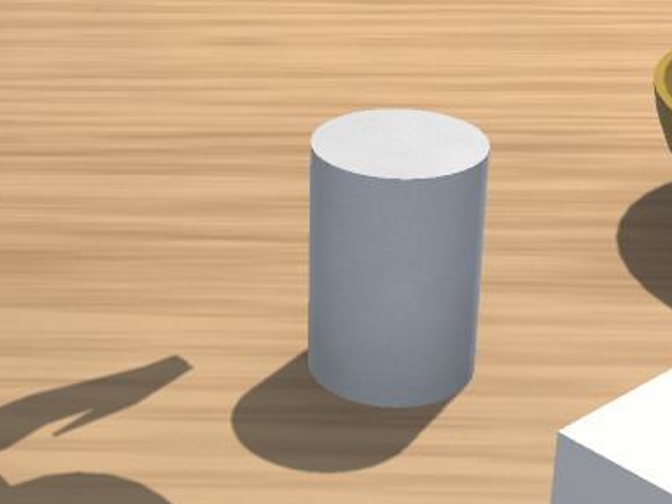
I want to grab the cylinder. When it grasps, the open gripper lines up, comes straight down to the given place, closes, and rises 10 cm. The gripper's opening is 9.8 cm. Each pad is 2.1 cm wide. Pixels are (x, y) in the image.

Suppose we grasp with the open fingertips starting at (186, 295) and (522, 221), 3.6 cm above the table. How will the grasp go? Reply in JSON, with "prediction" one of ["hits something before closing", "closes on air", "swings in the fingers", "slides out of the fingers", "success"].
{"prediction": "success"}
